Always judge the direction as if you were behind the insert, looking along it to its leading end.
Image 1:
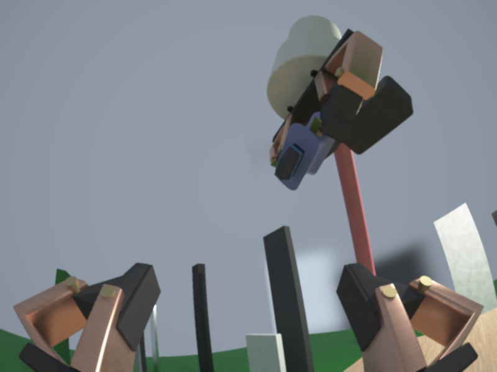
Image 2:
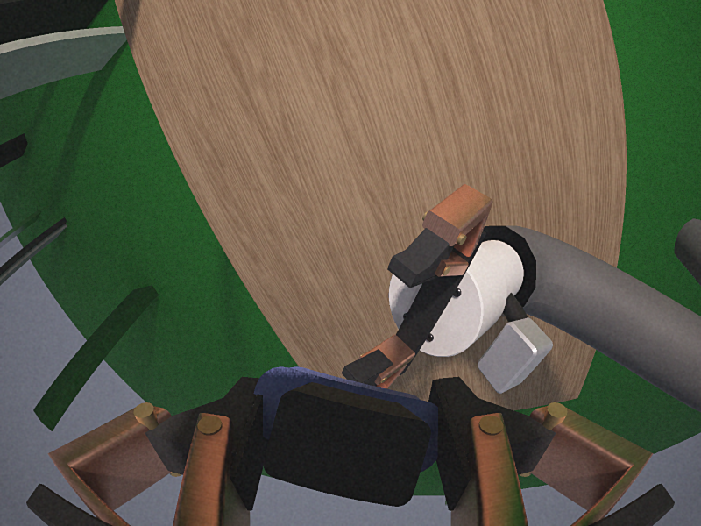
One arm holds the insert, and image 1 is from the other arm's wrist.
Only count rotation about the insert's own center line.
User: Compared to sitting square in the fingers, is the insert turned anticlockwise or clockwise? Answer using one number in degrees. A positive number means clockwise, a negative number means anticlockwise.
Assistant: 14
